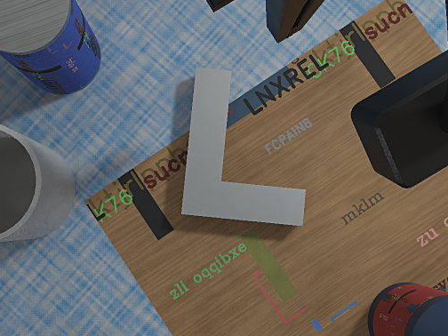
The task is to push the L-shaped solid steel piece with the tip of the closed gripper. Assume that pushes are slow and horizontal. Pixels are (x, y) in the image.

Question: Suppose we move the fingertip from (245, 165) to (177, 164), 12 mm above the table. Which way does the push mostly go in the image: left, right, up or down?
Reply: left

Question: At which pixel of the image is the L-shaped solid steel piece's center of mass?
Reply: (225, 165)

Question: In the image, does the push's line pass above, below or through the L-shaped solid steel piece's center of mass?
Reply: Through it

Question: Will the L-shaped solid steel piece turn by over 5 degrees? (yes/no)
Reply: no
